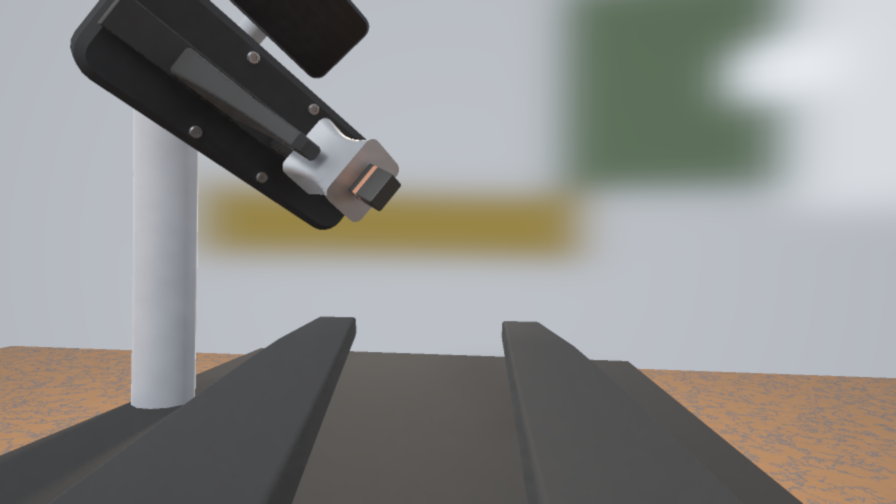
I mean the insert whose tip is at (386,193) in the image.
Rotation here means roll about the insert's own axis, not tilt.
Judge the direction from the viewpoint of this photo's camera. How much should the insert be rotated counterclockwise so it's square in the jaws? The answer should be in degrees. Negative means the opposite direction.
5

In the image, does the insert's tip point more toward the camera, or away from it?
toward

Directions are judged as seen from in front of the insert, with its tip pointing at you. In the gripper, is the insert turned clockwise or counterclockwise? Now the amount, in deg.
clockwise, 5°

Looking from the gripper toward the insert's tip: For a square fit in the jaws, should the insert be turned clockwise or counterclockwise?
clockwise
